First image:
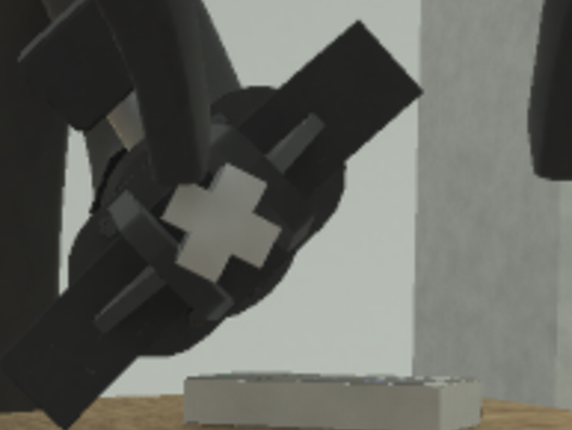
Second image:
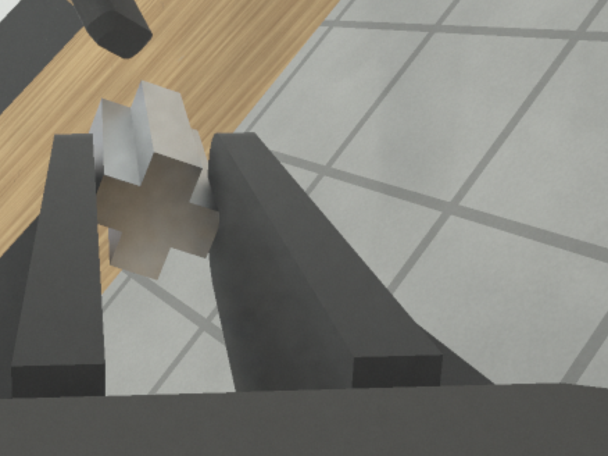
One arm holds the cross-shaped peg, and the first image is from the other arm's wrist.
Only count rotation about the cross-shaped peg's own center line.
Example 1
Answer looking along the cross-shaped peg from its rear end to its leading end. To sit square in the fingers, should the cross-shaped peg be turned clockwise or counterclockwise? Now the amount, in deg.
counterclockwise, 20 degrees
